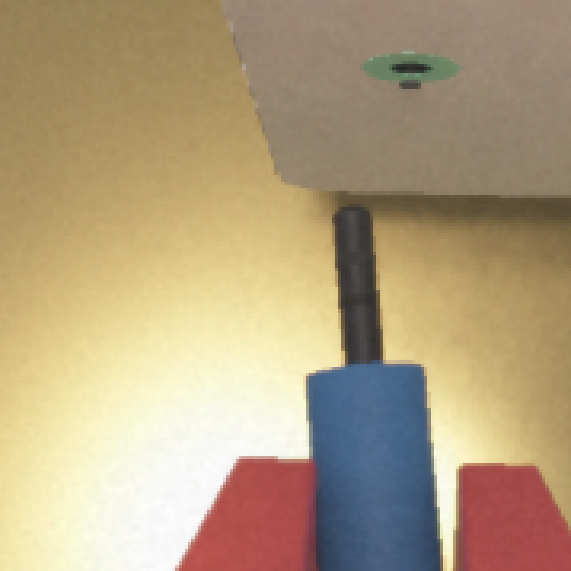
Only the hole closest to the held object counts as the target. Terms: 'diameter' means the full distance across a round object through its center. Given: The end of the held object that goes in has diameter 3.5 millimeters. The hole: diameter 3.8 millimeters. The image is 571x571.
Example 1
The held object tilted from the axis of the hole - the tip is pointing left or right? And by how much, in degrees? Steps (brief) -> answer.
Tip at (351, 209)
20 mm back along its center line: (371, 447)
If it were straight, that would be at (345, 448)
The difference has a component of 25.9 px right
At about 12.17 px/mm, that's 25.9 / 12.17 = 2.1 mm
Its tail end leans asin(2.1 / 20) = 6° that way, so its tip points left
Final answer: left, 6°

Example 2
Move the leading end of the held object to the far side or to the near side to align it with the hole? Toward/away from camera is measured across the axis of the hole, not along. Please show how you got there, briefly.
Tip at (351, 209), hole at (410, 68)
Gap along the axis ≈ 13.5 mm
Pushed straight in, it lands at (355, 61)
Its miss has a component of 5.8 px to the near side
Scale that way ≈ 3.24 px/mm
Offset = 5.8 / 3.24 = 1.8 mm
Final answer: far side

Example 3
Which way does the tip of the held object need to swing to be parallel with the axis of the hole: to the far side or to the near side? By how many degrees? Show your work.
If it were straight, the held object would be seen about 79° from end-on
It's seen about 75° from end-on
Its tail end leans 79 - 75 = 4° to the near side, so its tip points to the far side
Final answer: near side, 4°
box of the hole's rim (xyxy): [390, 61, 431, 74]
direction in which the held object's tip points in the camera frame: [-0.08, -0.92, 0.37]
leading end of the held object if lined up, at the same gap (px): (408, 214)
